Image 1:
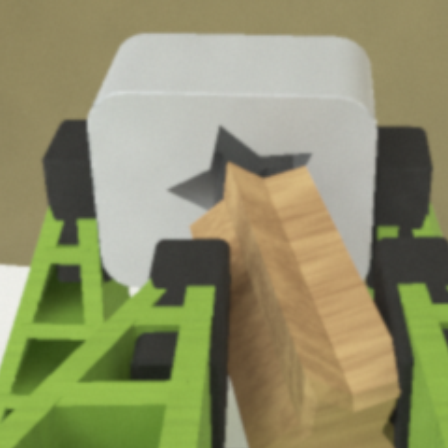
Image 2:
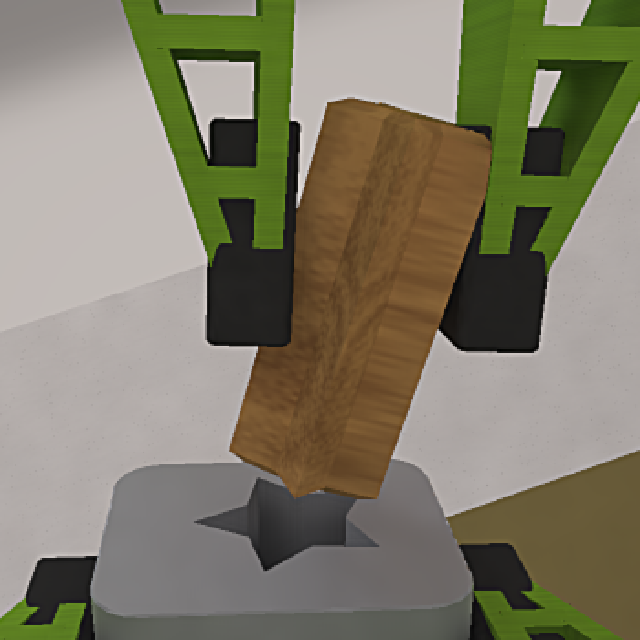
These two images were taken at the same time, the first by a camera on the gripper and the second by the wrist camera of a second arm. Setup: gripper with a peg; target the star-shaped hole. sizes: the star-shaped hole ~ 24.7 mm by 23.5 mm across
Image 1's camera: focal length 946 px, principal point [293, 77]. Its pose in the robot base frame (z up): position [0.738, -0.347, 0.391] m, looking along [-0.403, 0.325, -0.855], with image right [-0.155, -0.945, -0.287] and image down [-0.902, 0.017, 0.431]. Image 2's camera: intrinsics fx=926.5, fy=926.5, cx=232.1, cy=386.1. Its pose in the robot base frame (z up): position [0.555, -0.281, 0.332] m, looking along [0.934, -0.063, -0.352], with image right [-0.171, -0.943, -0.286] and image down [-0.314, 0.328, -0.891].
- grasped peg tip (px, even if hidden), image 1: [254, 206]
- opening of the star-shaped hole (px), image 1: [246, 191]
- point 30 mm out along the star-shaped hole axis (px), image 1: [229, 319]
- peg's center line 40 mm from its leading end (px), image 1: [327, 398]
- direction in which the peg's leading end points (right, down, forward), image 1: [-0.25, -0.45, 0.86]
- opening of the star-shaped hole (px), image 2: [291, 519]
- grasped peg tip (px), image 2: [302, 472]
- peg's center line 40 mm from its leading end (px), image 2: [399, 172]
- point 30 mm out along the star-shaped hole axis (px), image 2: [289, 299]
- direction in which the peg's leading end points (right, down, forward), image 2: [-0.25, 0.90, 0.36]
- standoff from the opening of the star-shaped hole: 6.0 mm
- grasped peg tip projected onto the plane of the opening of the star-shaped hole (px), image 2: [302, 513]
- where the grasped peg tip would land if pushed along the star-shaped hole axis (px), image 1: [256, 184]
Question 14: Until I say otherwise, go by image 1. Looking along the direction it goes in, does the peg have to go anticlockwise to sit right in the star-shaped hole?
No
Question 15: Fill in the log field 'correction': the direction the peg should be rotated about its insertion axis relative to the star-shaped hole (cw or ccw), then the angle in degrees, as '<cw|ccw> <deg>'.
cw 6
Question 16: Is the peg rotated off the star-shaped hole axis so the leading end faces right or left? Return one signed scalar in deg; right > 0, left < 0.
-16
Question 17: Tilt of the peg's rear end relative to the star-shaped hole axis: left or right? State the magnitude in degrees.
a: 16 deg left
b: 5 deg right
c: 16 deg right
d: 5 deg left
c
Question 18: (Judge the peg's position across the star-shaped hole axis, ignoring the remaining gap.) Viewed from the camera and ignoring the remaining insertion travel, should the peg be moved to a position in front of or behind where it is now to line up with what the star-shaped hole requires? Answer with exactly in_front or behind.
behind
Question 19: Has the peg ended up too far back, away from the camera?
No
